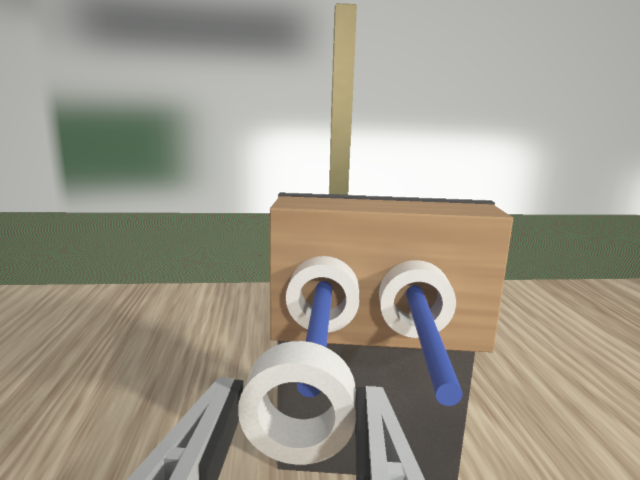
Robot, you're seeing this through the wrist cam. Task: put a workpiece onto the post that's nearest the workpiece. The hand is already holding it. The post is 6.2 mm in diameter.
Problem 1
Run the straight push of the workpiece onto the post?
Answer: Yes. It's lined up and straight, so push it straight on.
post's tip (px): (309, 386)
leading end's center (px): (301, 389)
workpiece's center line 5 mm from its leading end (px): (299, 401)
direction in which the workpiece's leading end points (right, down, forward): [0.06, -0.28, 0.96]
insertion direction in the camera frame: [0.06, -0.28, 0.96]
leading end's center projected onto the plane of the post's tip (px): (301, 385)
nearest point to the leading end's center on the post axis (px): (309, 389)
